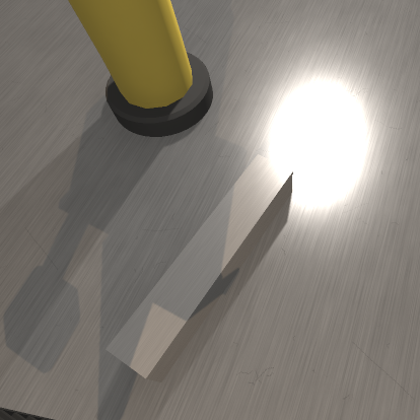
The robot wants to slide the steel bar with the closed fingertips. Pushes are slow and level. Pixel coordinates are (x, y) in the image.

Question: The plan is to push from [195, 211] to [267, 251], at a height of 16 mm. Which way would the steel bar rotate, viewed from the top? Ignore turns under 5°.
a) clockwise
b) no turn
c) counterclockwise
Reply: a
